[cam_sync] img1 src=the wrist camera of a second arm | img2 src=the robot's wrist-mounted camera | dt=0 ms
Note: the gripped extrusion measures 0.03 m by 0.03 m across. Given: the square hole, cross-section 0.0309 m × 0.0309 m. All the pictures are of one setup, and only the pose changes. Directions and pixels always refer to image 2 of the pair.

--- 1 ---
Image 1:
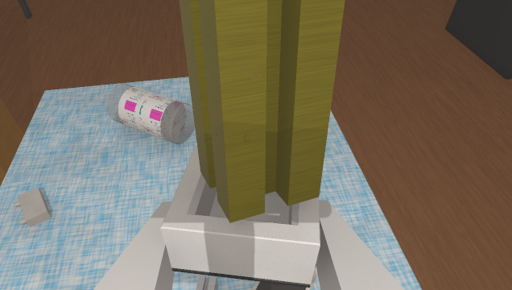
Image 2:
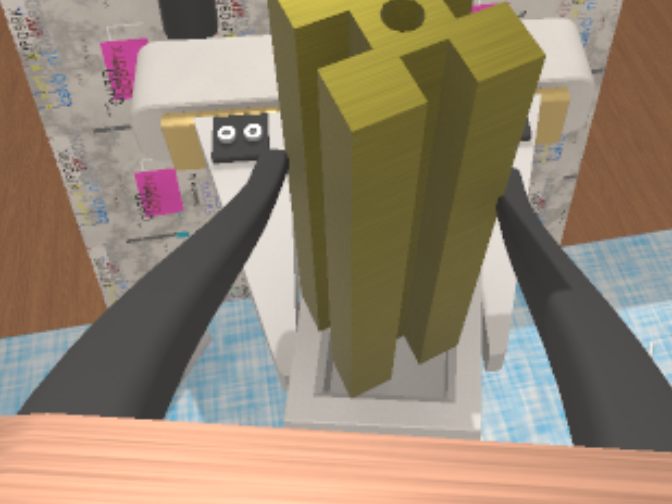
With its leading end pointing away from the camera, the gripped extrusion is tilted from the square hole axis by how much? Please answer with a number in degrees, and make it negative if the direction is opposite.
6

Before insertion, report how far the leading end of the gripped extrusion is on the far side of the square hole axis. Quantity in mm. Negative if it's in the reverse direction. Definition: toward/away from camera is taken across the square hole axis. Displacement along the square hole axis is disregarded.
2.8
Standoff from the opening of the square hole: 2.1 mm

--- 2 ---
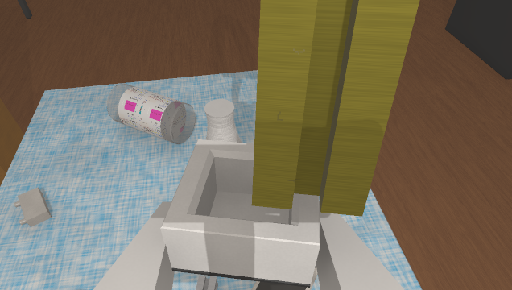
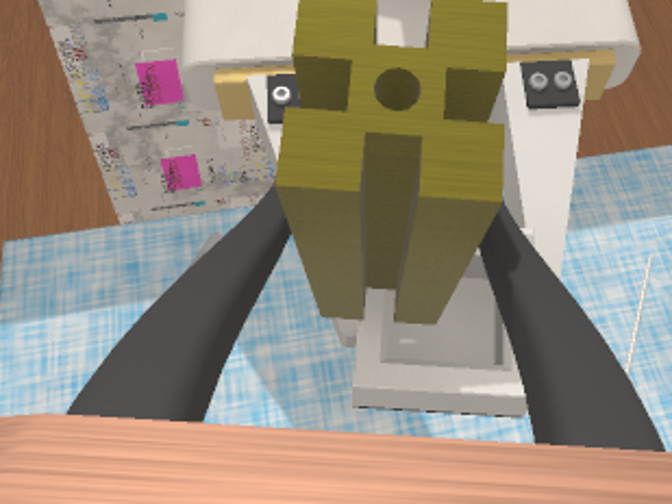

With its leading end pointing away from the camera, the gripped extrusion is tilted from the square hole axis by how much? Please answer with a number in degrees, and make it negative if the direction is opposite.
10

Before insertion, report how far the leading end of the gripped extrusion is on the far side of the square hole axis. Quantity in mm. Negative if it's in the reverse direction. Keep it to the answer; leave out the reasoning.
4.6
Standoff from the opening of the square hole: 7.8 mm

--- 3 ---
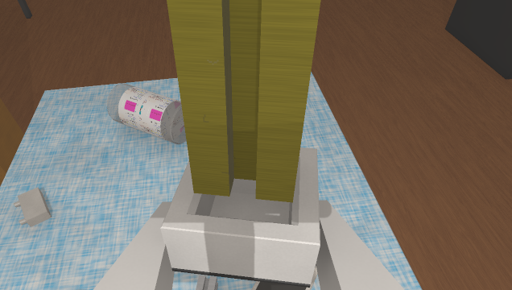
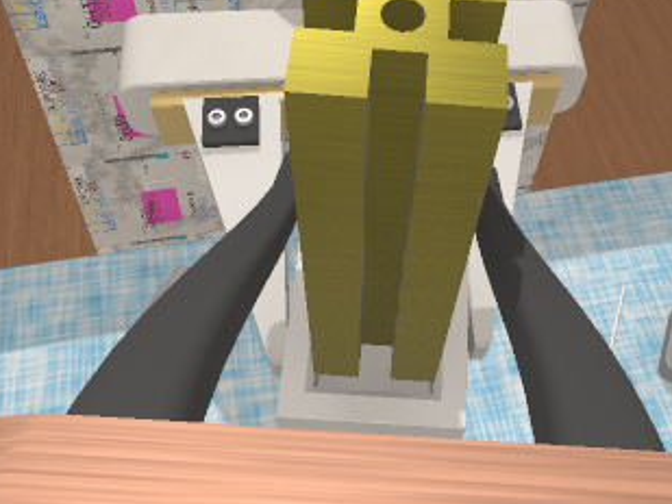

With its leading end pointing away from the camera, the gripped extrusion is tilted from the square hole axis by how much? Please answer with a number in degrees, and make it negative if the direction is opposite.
0

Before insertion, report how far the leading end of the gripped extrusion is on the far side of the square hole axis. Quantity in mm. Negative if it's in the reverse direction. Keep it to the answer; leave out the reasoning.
0.0
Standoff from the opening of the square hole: 7.0 mm

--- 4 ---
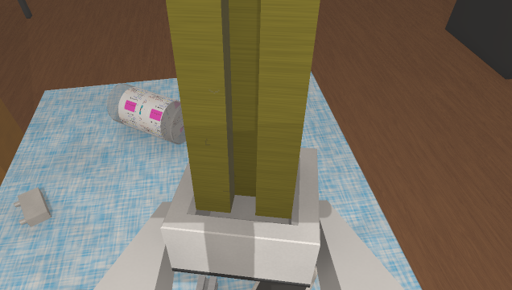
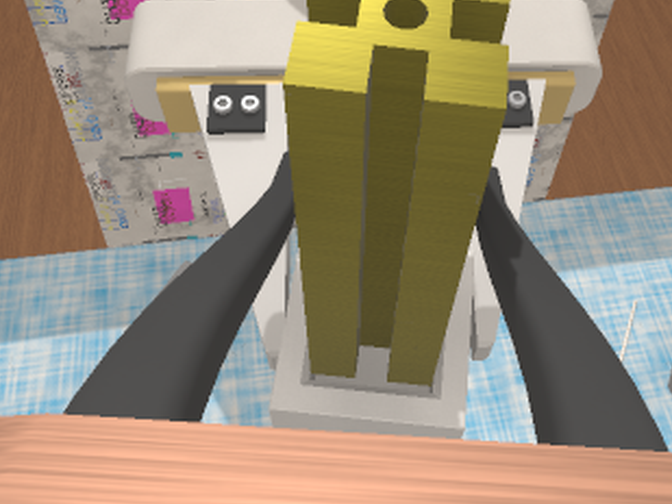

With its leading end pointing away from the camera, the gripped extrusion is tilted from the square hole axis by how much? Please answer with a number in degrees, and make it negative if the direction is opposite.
0

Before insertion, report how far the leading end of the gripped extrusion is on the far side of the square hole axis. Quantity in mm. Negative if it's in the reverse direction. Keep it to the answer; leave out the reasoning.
0.4
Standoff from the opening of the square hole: 0.3 mm

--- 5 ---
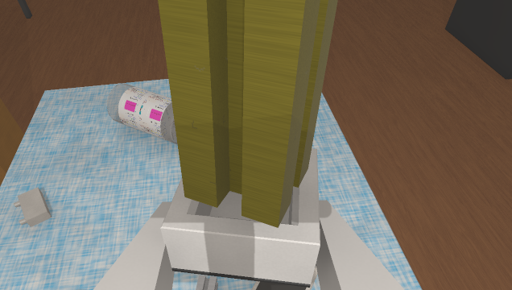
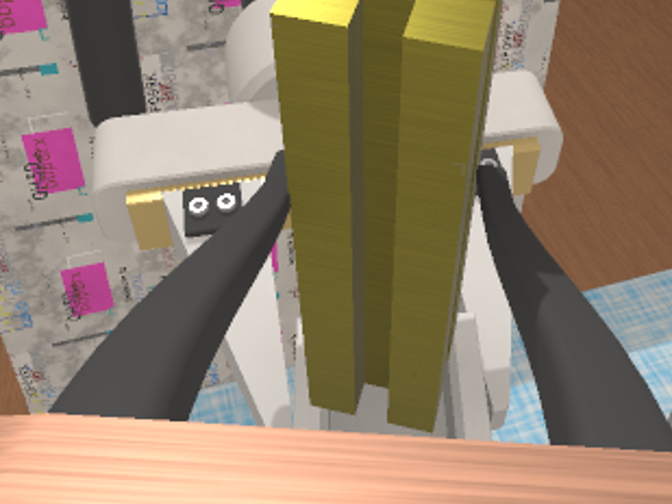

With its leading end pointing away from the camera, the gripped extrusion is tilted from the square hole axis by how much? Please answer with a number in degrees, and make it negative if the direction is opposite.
2

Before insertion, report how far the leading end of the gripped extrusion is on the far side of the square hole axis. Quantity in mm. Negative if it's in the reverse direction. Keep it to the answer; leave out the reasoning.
6.3
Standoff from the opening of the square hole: 6.0 mm
